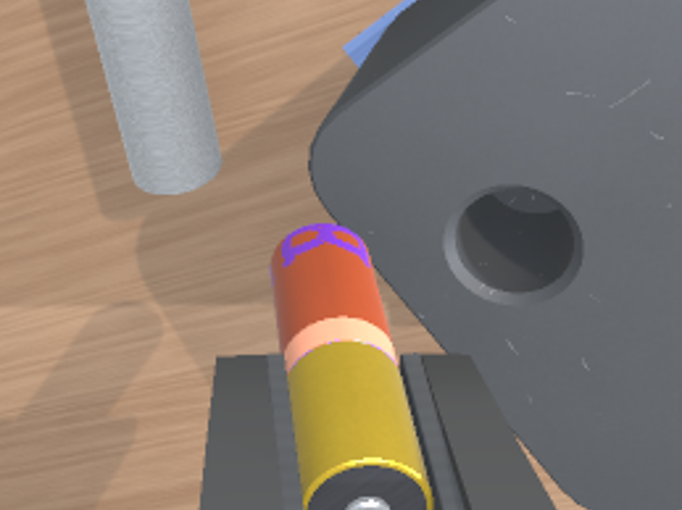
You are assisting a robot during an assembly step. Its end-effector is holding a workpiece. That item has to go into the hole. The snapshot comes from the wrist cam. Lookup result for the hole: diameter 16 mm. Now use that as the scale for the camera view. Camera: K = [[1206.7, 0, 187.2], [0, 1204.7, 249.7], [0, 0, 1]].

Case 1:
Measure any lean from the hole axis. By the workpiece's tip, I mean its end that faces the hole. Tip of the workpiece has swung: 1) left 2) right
1
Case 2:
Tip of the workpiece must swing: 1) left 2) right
2
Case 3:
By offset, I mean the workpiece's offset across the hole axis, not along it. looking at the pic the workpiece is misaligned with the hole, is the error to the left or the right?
to the left
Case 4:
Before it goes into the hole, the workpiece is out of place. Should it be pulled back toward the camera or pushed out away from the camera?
Pulled back
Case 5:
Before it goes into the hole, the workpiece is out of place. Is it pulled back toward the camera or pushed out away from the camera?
Pushed out
